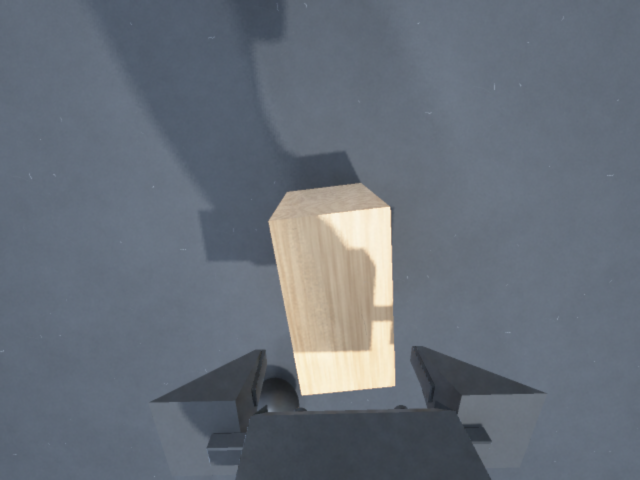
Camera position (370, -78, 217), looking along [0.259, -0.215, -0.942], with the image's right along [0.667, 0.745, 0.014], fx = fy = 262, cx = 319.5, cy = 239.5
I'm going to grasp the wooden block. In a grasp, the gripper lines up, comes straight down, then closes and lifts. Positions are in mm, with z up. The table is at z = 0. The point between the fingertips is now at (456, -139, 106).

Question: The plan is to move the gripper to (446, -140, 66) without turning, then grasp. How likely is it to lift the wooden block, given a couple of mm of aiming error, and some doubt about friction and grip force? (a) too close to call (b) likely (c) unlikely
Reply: a

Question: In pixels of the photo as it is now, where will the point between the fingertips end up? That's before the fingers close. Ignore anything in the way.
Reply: (324, 302)

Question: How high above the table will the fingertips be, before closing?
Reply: 66 mm
